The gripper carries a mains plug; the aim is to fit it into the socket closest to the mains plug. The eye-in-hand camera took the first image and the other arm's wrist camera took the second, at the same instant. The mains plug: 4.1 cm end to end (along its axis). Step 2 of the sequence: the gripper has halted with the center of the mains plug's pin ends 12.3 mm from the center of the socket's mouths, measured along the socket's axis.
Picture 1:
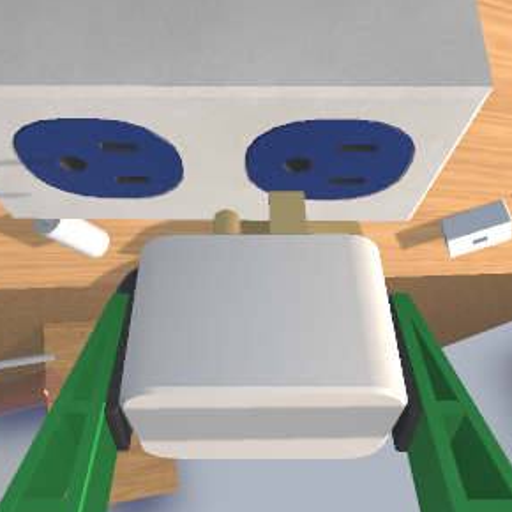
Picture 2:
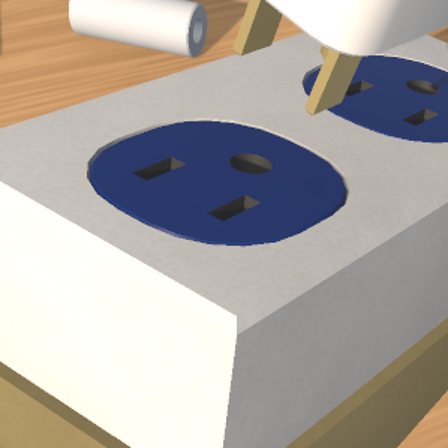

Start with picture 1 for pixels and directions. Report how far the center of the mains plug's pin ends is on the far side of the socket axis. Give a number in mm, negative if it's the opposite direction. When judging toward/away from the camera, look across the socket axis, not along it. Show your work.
Picture 1: tip at (257, 215), socket at (326, 165)
Picture 2: tip at (309, 69), socket at (222, 176)
Let g be the gap along the axis, d the offset away from picture 1's camera, and s the offset to the right in picture 1
s ≈ -13.8 mm
In picture 1 it looks 8.6 mm out along the axis: 0.86 g + 0.51 d + 0.04 s = 8.6
In picture 2 it looks 10.0 mm across the axis (right is positive): -0.84 d - 0.55 s = 10.0
Solving: g = 12.3 mm, d = -2.9 mm
Final answer: -2.9

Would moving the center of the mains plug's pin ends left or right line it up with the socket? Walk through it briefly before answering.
Tip at (257, 215), socket at (326, 165)
Gap along the axis ≈ 12.3 mm
Pushed straight in, it lands at (257, 160)
Its miss has a component of 69.0 px left
Scale that way ≈ 5.0 px/mm
Offset = 69.0 / 5.0 = 13.8 mm
Final answer: right

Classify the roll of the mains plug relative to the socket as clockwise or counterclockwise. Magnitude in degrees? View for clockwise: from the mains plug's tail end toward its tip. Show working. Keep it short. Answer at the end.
Across its tip, its midline runs from (214, 216) to (300, 215)
Matched to the socket, that would run from (214, 216) to (300, 215)
So it's rolled about 0°
Final answer: 0 deg

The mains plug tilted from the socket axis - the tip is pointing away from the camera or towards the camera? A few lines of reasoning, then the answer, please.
If it were straight, the mains plug would be seen about 64° from end-on
It's seen about 49° from end-on
Its tail end leans 64 - 49 = 15° towards the camera, so its tip points away from the camera
Final answer: away
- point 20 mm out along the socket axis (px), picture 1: (331, 257)
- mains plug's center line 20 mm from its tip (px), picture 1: (259, 305)
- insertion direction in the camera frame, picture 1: [0.02, -0.92, 0.39]
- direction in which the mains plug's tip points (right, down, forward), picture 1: [0.01, -0.79, 0.62]
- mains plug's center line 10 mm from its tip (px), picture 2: (336, 5)
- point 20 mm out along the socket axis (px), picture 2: (237, 28)
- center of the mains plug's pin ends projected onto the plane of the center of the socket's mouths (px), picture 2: (297, 152)

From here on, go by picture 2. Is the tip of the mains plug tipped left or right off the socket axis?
left

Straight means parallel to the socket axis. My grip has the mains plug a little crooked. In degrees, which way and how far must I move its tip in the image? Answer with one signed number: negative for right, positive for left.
-12°
